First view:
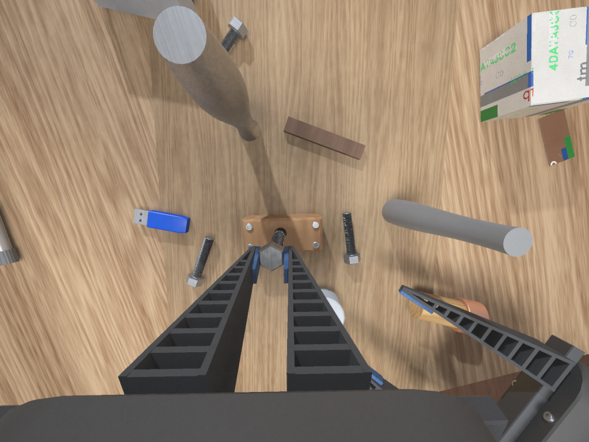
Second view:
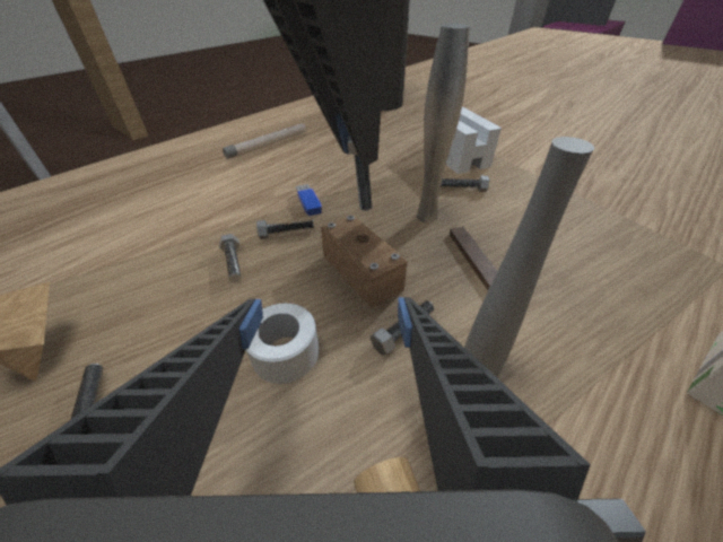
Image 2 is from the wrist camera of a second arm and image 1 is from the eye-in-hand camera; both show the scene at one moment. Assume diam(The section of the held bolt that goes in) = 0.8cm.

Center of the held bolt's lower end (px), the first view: (279, 236)
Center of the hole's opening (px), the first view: (280, 233)
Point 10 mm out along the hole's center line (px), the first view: (280, 236)
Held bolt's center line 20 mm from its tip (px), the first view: (276, 244)
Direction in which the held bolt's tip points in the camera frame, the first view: [0.04, -0.21, 0.98]
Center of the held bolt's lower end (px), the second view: (366, 207)
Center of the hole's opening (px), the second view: (362, 238)
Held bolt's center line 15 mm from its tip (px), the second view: (363, 185)
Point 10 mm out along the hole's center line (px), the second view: (362, 226)
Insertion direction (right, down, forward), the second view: [0.01, 0.74, 0.68]
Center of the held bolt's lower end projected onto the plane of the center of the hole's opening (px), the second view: (365, 237)
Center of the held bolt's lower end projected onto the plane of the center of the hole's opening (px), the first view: (280, 230)

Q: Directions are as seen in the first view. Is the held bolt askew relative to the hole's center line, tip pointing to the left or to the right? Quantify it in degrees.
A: 3.2° right

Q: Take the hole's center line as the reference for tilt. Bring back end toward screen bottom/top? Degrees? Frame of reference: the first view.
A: Toward screen top, 3.8°

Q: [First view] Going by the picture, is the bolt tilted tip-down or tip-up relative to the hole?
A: tip-up
